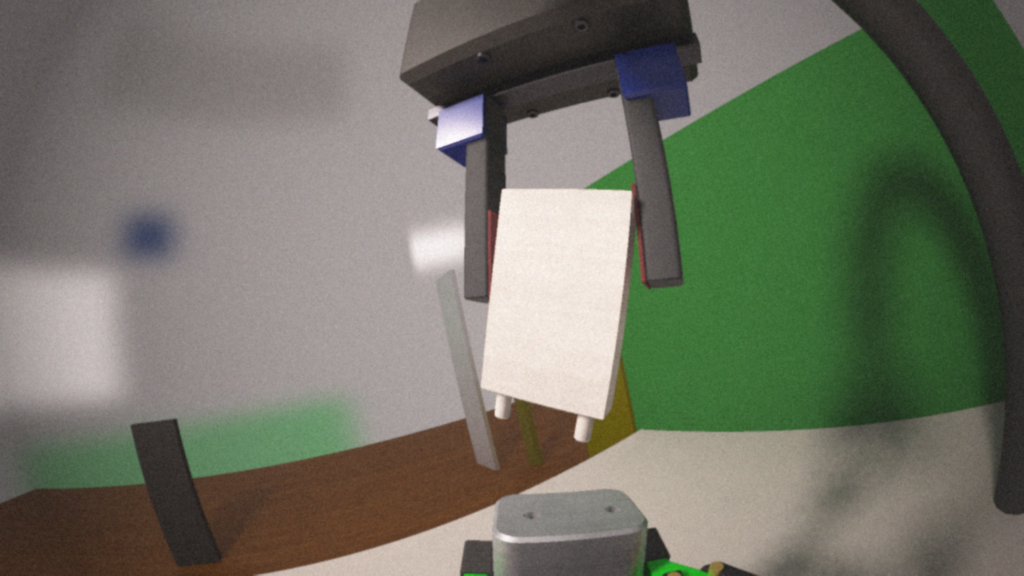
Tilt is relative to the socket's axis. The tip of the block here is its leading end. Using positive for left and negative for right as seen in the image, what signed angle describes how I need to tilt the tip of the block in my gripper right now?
-9°

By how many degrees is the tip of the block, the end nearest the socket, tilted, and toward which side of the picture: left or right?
9° to the left

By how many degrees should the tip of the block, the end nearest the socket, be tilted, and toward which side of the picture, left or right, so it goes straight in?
9° to the right

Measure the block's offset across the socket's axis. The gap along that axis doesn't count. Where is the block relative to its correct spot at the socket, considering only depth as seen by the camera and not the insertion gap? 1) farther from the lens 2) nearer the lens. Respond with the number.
2

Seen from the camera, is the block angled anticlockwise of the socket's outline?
No

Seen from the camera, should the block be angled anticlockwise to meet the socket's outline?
Yes

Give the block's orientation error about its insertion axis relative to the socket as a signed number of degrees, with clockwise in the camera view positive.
28°

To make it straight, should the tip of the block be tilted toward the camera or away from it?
The tip should be tilted 11° toward the camera.

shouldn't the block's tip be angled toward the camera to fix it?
yes

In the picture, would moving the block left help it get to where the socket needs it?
No

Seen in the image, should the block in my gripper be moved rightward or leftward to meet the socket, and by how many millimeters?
Rightward, 10 mm
